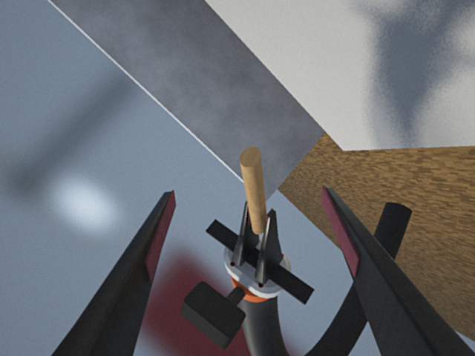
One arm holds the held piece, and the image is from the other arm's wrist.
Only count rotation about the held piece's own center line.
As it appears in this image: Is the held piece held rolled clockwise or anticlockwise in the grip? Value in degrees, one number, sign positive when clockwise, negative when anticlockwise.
-18
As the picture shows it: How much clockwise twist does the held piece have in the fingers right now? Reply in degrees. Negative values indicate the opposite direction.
-18
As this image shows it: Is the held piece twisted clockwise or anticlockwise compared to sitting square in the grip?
Anticlockwise
